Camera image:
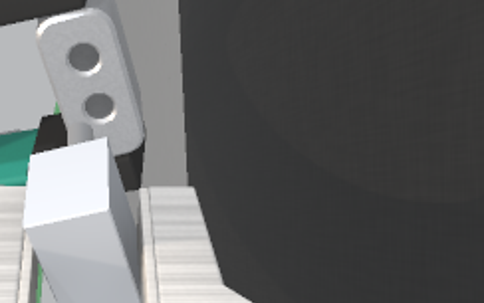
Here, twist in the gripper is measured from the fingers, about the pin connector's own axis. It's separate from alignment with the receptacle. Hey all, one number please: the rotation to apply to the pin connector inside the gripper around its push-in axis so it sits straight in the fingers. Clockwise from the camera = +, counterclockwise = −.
16.2°
